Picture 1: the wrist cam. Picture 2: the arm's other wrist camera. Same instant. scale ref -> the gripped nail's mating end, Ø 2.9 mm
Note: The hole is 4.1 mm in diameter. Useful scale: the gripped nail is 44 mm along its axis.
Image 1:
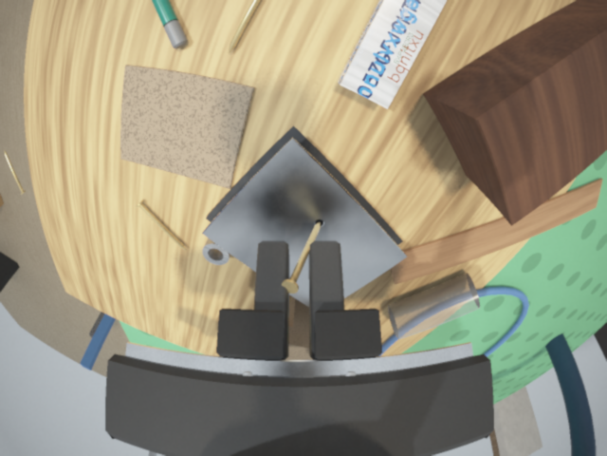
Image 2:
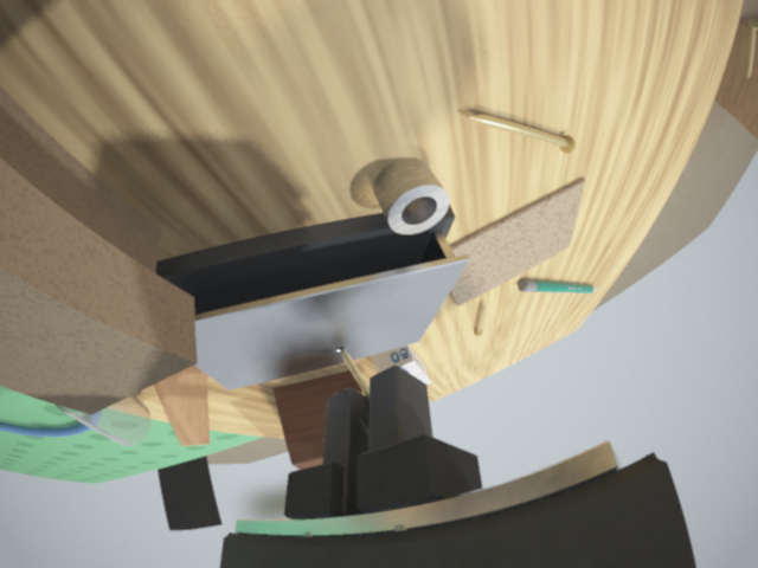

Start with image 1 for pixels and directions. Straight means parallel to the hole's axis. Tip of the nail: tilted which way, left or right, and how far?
18° to the right
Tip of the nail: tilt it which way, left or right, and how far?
18° to the left
